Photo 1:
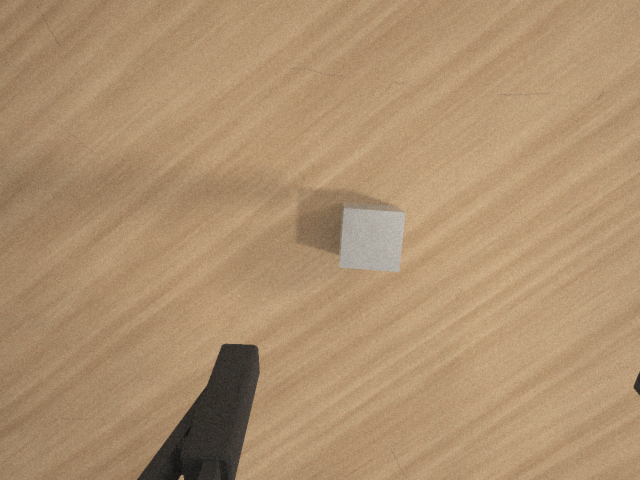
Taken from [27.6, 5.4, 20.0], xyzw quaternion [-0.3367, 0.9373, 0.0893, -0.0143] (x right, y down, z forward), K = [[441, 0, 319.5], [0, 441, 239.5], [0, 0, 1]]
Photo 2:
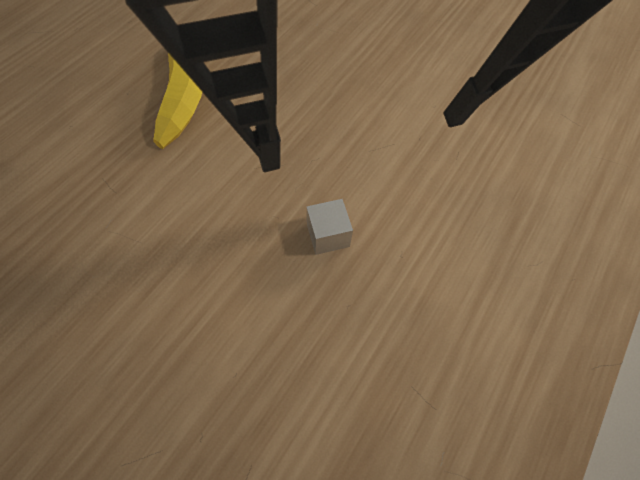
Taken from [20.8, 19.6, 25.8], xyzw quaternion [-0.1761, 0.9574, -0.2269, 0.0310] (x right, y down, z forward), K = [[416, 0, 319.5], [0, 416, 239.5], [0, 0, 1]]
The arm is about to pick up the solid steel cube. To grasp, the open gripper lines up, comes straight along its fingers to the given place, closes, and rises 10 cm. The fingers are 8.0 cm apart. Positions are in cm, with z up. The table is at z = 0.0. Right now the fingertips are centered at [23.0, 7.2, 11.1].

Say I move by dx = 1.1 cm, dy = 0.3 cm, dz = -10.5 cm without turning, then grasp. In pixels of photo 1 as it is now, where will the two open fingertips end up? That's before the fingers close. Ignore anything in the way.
[275, 245] and [455, 250]

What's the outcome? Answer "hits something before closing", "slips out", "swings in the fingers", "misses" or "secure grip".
secure grip

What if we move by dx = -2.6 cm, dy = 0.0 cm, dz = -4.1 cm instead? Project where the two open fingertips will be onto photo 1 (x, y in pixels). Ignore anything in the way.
[346, 350] and [606, 360]

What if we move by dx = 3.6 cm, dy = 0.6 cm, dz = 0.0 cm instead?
[108, 274] and [491, 286]

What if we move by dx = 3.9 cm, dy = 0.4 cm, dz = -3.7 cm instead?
[167, 233] and [443, 241]

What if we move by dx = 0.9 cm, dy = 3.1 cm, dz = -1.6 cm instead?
[168, 397] and [477, 409]

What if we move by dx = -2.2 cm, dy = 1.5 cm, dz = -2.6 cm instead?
[303, 404] and [589, 415]

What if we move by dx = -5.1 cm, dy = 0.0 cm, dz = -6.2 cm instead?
[399, 370] and [623, 378]

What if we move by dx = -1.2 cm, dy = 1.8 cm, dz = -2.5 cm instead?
[269, 390] and [558, 401]
